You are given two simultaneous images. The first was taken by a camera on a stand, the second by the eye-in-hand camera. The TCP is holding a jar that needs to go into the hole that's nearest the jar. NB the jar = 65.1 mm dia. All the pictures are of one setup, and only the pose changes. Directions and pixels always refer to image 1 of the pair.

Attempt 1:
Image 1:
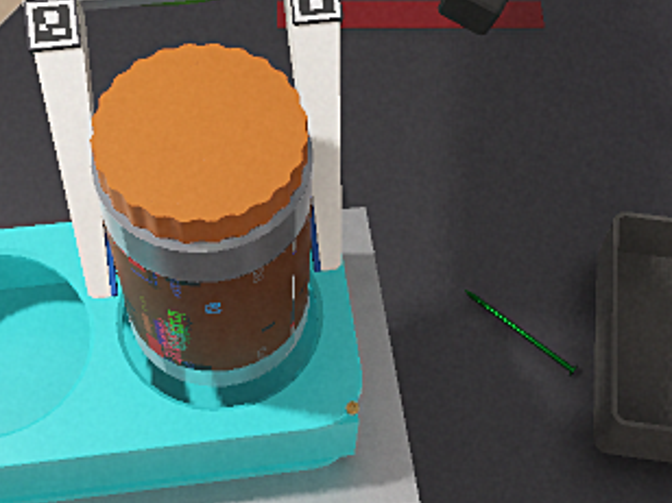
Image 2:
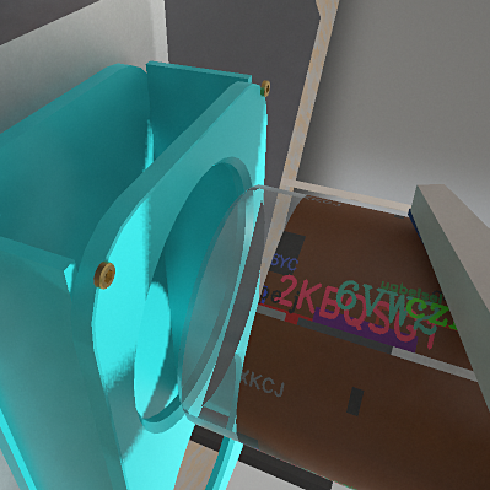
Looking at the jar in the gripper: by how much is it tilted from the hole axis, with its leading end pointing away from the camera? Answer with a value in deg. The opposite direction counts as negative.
0
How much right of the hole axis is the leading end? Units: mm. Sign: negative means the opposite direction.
0.0

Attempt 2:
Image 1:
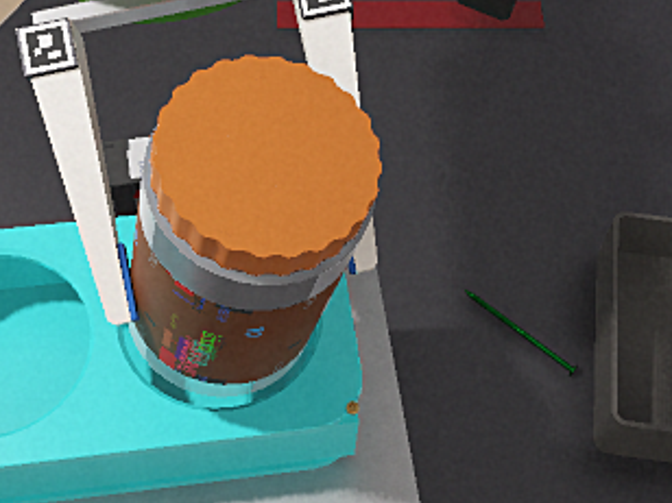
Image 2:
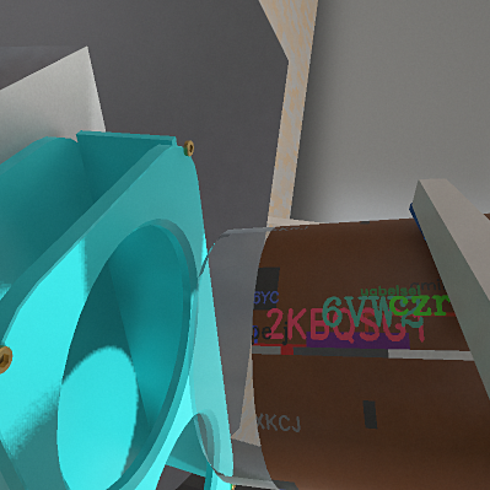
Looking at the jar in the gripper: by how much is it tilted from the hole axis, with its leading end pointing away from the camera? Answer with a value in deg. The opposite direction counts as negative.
5
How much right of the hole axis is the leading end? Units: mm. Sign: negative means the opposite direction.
0.1

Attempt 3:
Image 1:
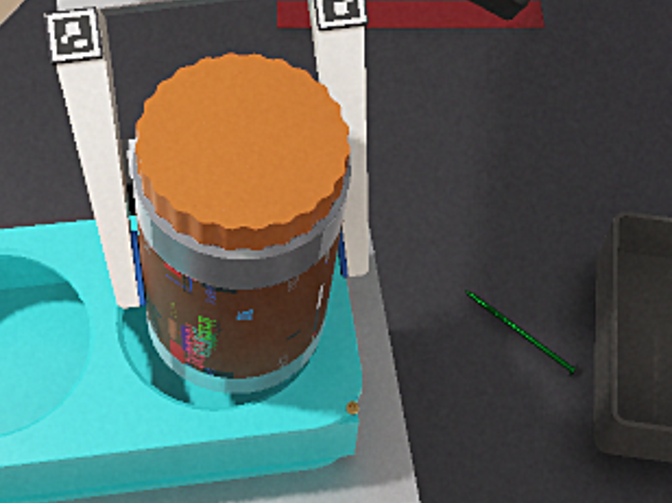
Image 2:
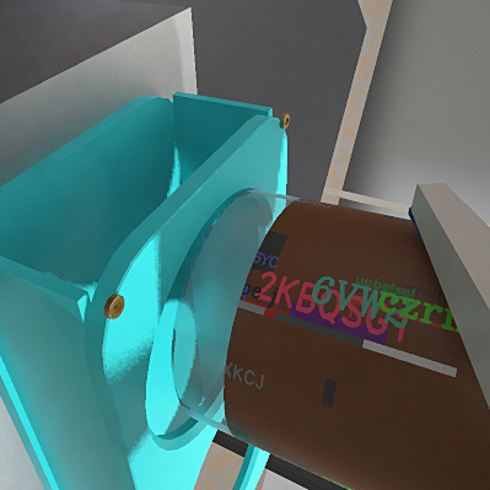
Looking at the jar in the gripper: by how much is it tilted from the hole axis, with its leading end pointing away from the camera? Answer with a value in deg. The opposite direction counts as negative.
0
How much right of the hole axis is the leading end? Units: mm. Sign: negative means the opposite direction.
5.9
